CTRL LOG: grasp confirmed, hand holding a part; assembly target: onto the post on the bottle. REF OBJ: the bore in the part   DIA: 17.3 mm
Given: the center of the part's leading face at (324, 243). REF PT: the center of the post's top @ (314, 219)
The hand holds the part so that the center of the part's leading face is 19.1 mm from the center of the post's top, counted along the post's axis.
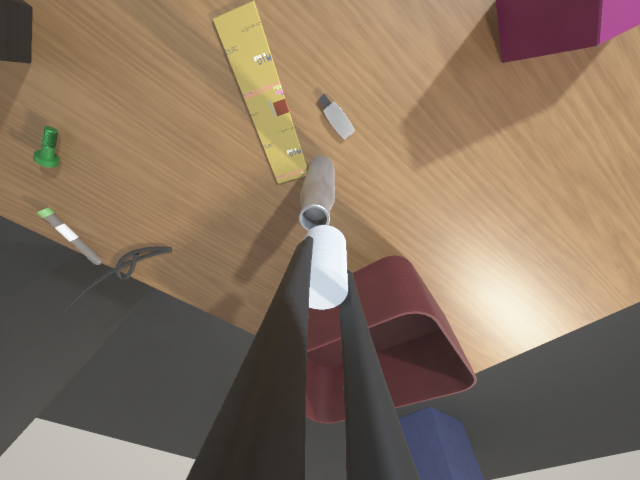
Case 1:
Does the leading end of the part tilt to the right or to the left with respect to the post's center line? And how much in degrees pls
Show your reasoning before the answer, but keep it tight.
Leading end at (324, 243)
30 mm back along its center line: (319, 286)
If it were straight, that would be at (322, 288)
The difference has a component of 2.6 px to the left
At about 2.72 px/mm, that's 2.6 / 2.72 = 1.0 mm
Its back end leans asin(1.0 / 30) = 2° that way, so its leading end points to the right
=> right, 2°

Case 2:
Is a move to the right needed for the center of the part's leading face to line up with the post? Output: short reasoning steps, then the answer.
Leading end at (324, 243), post at (314, 219)
Gap along the axis ≈ 19.1 mm
Pushed straight on, it lands at (325, 224)
Its miss has a component of 11.6 px to the right
Scale that way ≈ 1.83 px/mm
Offset = 11.6 / 1.83 = 6.3 mm
=> no

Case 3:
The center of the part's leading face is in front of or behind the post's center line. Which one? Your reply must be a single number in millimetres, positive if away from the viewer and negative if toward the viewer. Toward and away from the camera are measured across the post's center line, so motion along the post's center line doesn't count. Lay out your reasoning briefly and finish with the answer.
Leading end at (324, 243), post at (314, 219)
Gap along the axis ≈ 19.1 mm
Pushed straight on, it lands at (325, 224)
Its miss has a component of 4.4 px away from the viewer
Scale that way ≈ 1.62 px/mm
Offset = 4.4 / 1.62 = 2.7 mm
=> 2.7

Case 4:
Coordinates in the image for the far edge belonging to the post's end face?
(313, 232)

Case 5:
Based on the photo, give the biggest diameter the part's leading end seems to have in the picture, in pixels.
43 px

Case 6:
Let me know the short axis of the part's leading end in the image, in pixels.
36 px

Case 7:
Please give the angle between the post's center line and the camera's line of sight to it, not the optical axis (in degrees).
28°

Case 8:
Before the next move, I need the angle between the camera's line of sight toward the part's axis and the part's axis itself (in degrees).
32°

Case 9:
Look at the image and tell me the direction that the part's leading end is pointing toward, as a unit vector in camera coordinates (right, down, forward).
[0.07, -0.51, 0.86]

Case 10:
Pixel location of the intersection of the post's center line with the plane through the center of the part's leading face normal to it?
(311, 237)
